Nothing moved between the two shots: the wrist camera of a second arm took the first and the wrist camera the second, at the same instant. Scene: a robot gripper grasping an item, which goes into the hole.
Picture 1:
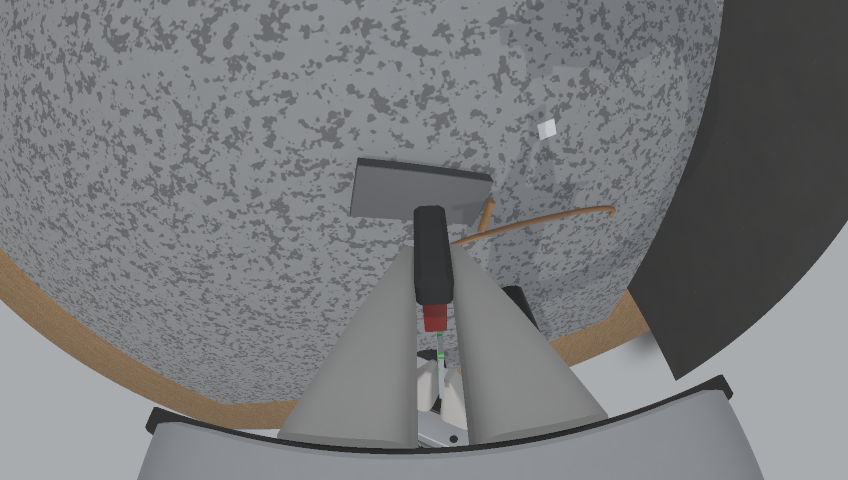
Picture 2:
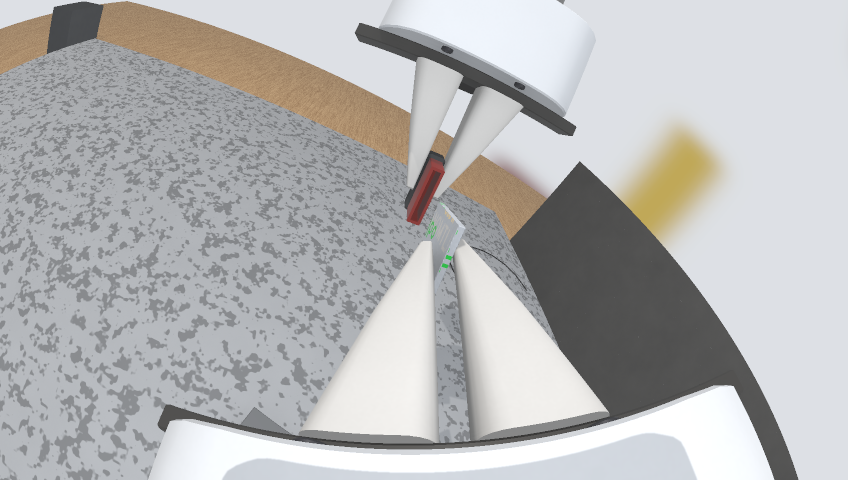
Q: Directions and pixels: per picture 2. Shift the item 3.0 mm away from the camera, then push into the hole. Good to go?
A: Not yet. That move goes the wrong way. Swing the item's tail end 6 degrees left and 12 degrees away from the camera, pivoting on its leading end. Move the item 3.0 mm toward the camera. Then guide it straight in.
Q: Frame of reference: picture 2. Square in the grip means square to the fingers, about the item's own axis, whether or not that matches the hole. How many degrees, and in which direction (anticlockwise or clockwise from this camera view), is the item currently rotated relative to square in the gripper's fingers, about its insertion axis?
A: 27°, clockwise
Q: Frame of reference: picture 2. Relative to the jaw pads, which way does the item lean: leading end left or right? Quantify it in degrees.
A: Left, 8 degrees
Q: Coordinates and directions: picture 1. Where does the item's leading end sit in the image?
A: (439, 329)
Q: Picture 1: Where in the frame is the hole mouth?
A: (433, 293)
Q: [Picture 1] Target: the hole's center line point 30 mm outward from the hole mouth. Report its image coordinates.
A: (435, 339)
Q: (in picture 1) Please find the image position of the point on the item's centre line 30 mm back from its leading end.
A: (440, 374)
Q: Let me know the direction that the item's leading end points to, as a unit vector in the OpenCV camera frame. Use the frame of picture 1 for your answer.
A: [-0.05, -0.87, -0.48]
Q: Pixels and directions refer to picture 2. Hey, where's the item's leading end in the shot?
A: (428, 232)
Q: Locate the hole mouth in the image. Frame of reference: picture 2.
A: (425, 197)
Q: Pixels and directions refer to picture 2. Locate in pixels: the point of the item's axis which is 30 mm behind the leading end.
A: (443, 264)
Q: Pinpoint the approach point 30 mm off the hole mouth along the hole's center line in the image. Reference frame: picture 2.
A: (427, 230)
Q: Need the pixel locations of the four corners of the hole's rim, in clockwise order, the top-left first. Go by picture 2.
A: (433, 170), (441, 173), (417, 222), (410, 219)
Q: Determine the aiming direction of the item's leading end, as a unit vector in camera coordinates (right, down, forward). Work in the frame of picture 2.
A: [-0.11, -0.31, 0.94]
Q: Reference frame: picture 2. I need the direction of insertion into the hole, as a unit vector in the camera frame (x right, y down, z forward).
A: [-0.02, -0.51, 0.86]
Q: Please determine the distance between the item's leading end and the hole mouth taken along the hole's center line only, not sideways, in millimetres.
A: 26.8 mm
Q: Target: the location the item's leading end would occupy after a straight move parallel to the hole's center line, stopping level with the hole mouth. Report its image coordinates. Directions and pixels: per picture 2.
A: (426, 203)
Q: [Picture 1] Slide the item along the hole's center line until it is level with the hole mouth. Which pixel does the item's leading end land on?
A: (438, 287)
